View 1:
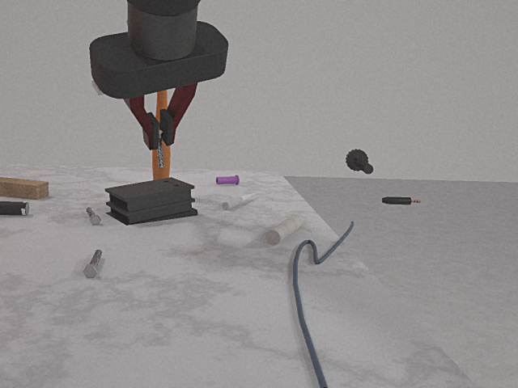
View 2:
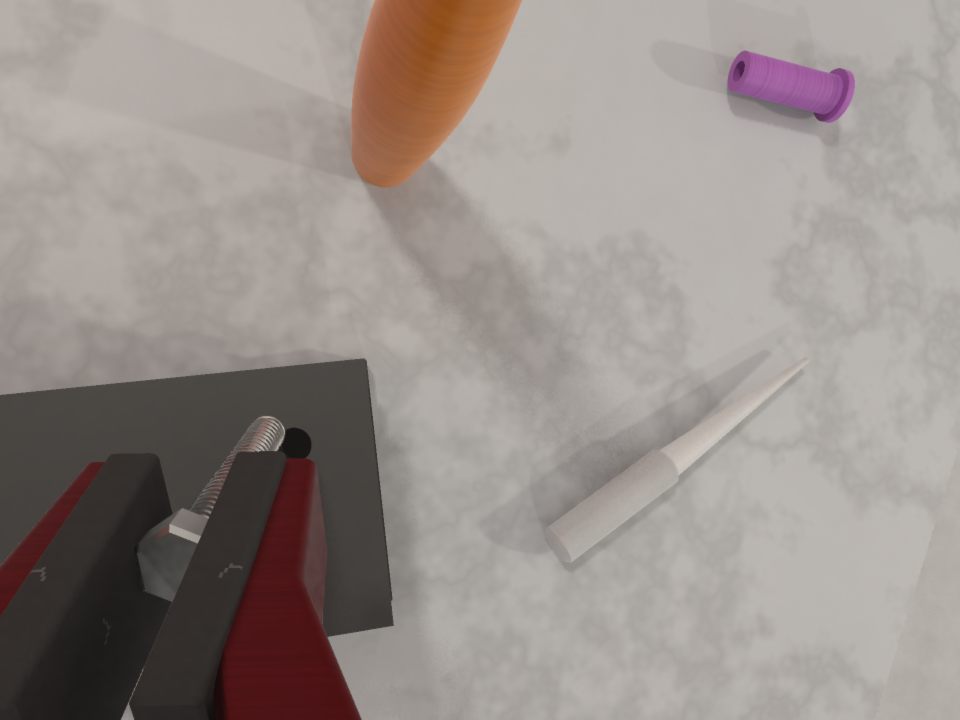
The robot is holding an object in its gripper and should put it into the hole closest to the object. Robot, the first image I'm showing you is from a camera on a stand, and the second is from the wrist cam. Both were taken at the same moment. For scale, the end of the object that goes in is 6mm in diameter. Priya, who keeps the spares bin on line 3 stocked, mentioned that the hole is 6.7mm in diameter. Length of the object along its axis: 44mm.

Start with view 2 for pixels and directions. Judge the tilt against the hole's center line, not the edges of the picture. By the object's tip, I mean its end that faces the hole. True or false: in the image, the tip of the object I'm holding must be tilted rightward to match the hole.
False
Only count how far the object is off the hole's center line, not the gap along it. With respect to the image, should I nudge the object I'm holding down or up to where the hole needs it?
down
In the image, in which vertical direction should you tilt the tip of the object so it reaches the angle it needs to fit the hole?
Down
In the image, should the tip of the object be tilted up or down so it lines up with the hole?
down
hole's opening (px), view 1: [165, 181]
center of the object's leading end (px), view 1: [161, 166]
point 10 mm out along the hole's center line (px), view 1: [165, 172]
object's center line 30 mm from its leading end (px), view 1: [159, 143]
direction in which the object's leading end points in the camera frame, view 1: [-0.04, 0.80, 0.60]
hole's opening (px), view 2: [293, 445]
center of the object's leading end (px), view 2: [268, 431]
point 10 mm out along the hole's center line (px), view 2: [290, 447]
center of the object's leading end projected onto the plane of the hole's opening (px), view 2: [275, 430]
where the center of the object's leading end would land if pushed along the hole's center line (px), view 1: [162, 181]
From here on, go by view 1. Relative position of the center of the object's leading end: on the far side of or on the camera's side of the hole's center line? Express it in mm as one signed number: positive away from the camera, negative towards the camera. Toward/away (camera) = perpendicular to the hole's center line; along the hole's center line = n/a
1.5
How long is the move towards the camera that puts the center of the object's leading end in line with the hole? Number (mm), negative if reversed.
1.5
